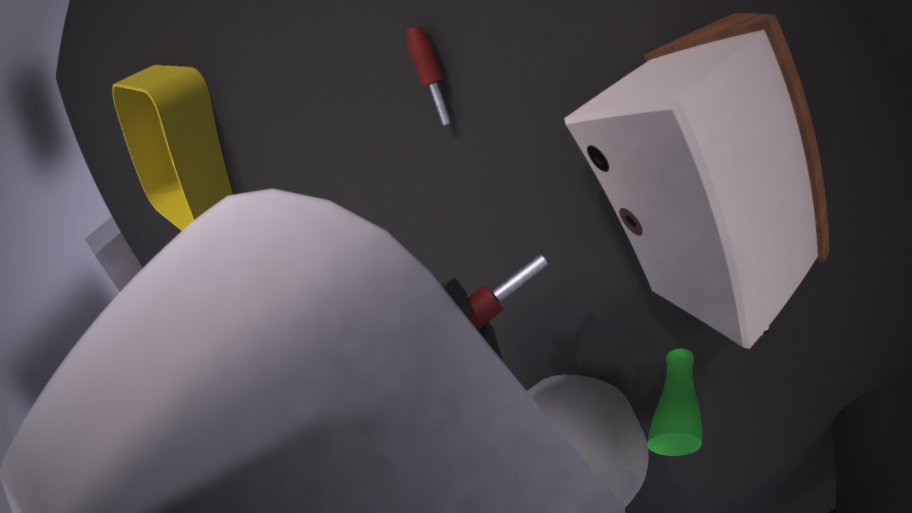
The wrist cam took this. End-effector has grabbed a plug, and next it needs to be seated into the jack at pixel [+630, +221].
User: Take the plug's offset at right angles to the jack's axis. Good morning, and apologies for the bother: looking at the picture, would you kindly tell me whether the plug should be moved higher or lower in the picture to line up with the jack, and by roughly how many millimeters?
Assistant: Lower, by 7.4 mm
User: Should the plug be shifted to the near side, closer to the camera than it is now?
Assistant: Yes
